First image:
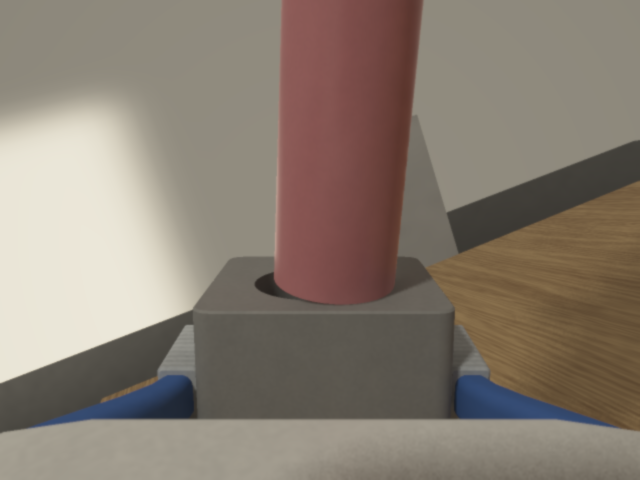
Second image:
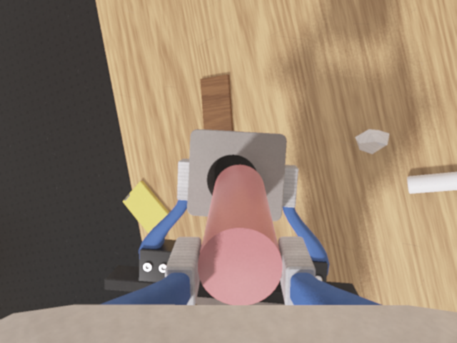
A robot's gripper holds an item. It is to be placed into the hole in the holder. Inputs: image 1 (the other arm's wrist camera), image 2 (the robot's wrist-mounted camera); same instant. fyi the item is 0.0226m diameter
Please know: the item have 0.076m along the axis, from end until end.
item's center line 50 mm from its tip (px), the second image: [239, 230]
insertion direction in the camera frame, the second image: [0.07, -0.08, 0.99]
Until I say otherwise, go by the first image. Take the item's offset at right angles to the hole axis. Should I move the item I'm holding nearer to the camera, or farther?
I should move it farther.
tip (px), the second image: [239, 189]
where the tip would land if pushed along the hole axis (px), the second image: [239, 188]
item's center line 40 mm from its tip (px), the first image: [348, 54]
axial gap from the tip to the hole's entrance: 1.8 mm
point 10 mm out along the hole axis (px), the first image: [315, 231]
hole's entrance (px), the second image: [232, 180]
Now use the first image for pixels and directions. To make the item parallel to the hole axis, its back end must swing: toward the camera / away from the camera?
away
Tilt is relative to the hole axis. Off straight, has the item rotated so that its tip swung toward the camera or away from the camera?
Away from the camera
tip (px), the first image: [334, 277]
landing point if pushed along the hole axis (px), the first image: [334, 287]
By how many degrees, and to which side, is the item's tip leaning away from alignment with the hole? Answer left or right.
3 degrees, left
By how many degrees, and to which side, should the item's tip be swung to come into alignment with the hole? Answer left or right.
3 degrees, right
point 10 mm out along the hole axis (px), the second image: [231, 183]
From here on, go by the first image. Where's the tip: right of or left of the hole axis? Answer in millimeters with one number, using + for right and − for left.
3.5
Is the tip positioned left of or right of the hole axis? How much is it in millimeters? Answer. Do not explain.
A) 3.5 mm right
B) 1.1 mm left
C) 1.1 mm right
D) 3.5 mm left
A
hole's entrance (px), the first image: [315, 282]
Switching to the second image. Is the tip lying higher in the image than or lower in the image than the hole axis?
lower
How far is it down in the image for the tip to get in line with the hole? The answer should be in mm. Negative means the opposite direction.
-3.8
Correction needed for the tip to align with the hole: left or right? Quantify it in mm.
left, 3.3 mm
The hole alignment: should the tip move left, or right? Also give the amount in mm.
left, 3.3 mm
